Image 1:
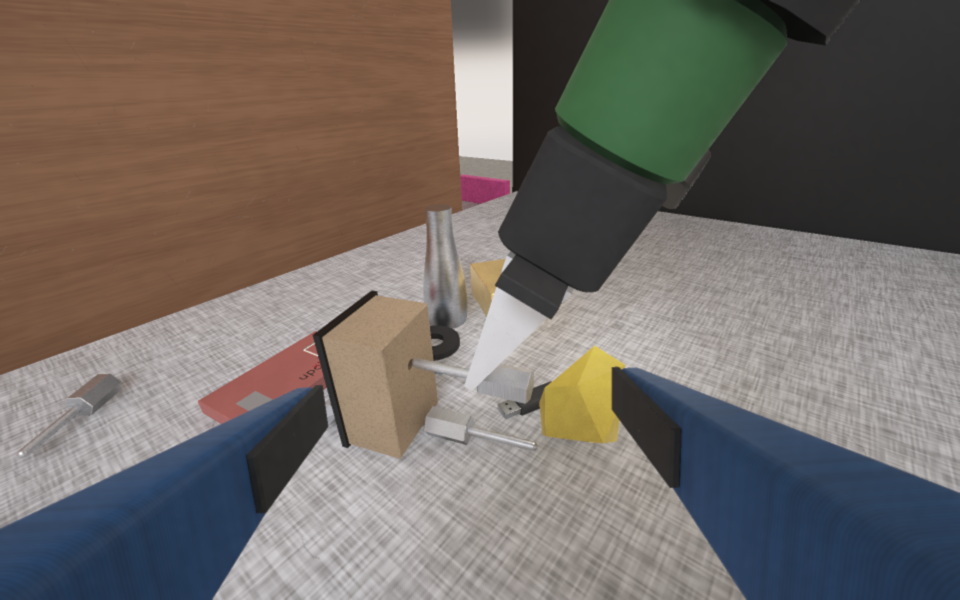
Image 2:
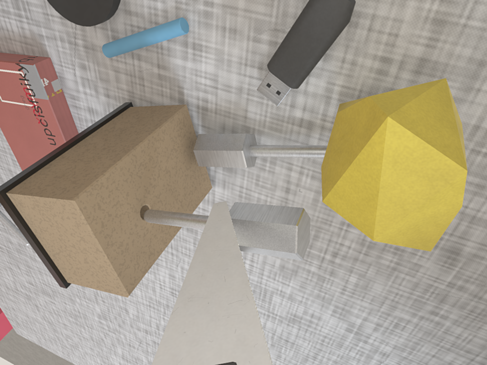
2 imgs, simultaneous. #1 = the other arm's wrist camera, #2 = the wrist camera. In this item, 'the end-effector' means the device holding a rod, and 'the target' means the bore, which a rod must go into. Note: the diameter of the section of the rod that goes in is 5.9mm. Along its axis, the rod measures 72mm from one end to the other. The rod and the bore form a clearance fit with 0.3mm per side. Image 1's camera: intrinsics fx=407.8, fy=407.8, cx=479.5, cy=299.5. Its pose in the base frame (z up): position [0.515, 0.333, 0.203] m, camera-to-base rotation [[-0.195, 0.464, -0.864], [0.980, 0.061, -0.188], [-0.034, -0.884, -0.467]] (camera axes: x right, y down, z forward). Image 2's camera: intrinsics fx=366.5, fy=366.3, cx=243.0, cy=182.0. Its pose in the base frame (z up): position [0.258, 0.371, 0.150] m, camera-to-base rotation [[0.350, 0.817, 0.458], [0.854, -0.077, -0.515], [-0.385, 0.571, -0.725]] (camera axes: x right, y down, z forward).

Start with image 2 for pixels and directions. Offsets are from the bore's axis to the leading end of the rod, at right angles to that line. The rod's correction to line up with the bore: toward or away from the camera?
Away

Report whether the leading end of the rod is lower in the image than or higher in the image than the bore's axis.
lower

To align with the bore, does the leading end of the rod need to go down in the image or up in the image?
up
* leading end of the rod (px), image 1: [412, 362]
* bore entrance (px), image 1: [410, 364]
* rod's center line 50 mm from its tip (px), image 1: [491, 378]
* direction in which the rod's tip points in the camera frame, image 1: [-0.94, -0.14, 0.32]
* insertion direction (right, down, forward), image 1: [-0.94, -0.14, 0.32]
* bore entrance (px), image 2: [145, 212]
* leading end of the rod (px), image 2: [145, 215]
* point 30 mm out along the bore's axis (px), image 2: [202, 218]
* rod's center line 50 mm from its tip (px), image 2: [247, 227]
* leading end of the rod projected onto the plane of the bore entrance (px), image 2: [142, 215]
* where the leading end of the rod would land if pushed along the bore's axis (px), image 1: [410, 361]
